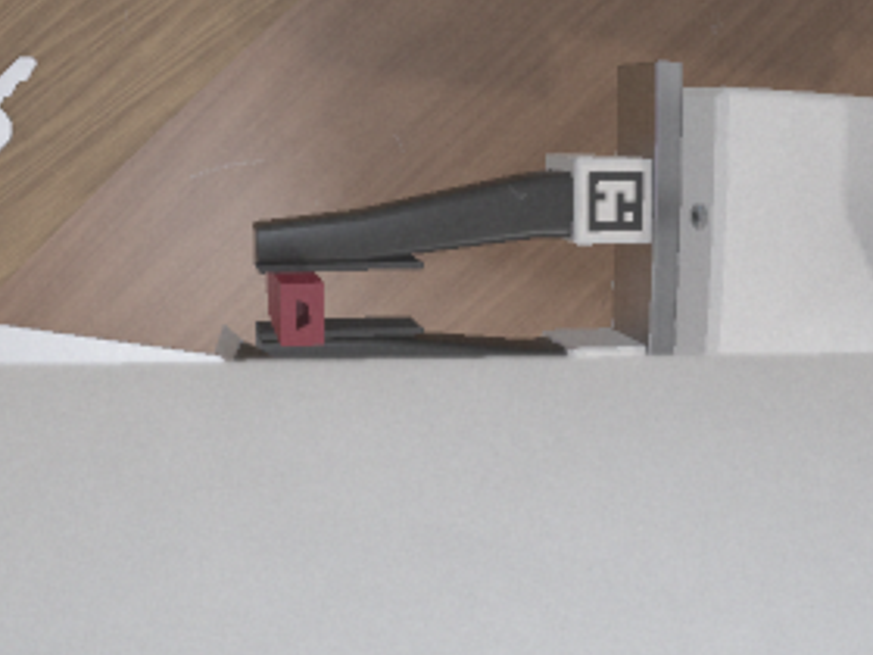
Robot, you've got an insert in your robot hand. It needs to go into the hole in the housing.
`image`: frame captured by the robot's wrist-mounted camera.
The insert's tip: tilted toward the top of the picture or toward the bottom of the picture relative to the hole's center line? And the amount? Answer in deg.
0.3° up
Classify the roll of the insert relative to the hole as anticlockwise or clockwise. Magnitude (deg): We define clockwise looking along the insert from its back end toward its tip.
20.8° clockwise
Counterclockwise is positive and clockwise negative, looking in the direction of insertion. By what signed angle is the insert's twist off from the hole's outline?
-20.8°
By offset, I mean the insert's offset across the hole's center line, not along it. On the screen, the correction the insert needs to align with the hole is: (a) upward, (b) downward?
(a) upward
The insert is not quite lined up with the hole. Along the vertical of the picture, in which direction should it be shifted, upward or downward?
Upward
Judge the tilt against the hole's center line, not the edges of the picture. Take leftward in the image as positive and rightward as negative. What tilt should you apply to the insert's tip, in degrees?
-10.9°
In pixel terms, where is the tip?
[223, 337]
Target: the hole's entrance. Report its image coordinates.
[302, 314]
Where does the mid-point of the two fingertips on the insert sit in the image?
[316, 406]
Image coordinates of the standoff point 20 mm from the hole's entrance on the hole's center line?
[315, 337]
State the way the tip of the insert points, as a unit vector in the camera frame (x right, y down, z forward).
[-0.29, -0.22, 0.93]
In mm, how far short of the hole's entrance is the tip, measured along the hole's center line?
Can't tell exactly from nearly end-on: about 0 to 20 mm. A side view would help.
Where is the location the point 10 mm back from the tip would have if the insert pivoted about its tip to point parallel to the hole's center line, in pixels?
[224, 349]
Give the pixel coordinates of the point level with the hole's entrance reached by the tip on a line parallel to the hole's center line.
[222, 332]
